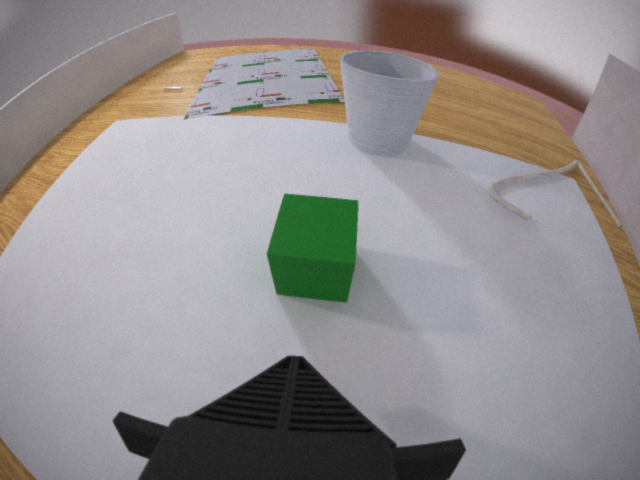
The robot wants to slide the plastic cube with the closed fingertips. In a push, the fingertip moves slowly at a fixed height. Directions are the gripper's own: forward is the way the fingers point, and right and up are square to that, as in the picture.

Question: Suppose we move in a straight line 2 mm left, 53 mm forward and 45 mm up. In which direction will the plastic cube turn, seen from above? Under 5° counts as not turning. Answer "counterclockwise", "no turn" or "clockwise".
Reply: clockwise
